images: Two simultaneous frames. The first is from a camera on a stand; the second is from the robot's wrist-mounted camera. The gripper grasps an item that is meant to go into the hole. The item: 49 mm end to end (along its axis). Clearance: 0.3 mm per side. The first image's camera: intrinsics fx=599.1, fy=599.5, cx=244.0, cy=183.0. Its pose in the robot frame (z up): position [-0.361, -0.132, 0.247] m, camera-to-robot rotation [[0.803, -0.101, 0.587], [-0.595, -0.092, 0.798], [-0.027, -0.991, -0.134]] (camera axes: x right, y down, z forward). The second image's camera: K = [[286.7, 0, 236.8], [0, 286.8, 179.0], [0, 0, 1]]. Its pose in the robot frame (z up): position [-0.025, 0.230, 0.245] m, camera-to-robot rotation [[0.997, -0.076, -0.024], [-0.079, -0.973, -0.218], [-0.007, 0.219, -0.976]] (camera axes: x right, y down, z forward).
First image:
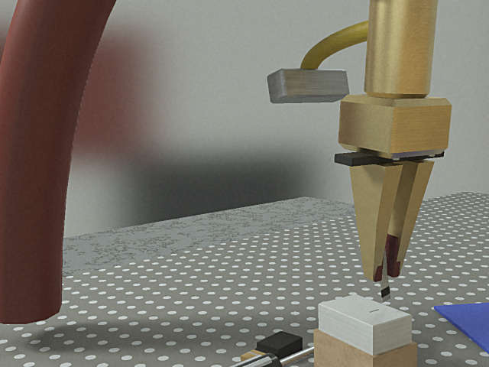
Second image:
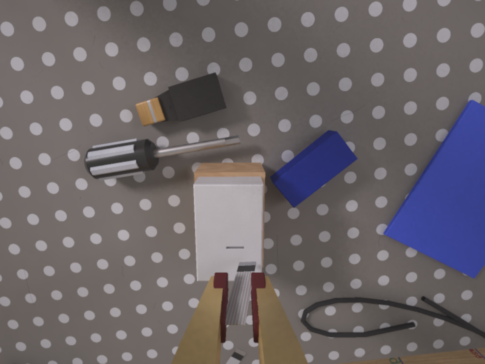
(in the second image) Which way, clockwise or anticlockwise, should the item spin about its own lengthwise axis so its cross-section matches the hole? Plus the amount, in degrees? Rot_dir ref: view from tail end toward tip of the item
clockwise, 8°
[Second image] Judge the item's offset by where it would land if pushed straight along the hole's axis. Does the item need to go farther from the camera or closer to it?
Closer to the camera, by 5.0 mm.
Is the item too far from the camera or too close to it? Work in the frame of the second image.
Too far from the camera, by 5.0 mm.
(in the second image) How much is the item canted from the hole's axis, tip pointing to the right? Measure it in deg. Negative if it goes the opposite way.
8
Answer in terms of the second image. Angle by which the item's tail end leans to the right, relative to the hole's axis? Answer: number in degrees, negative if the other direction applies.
-8
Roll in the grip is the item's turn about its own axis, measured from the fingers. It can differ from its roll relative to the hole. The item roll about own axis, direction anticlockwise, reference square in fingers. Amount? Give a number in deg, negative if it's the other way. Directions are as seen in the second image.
8
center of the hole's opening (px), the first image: (374, 310)
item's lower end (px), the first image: (386, 300)
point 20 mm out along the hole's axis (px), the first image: (374, 284)
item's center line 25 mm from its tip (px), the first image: (383, 268)
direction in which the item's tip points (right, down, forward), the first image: [0.15, 0.97, 0.21]
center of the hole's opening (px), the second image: (235, 247)
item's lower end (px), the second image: (247, 262)
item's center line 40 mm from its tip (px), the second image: (236, 309)
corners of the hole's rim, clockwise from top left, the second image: (226, 246), (243, 246), (243, 248), (226, 248)
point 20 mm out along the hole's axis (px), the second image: (234, 265)
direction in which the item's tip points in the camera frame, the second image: [0.15, -0.22, 0.96]
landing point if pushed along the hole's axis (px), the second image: (247, 255)
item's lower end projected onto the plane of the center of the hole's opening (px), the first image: (386, 310)
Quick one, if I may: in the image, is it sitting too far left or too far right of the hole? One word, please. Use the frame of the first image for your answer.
right
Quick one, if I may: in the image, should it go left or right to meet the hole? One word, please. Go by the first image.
left
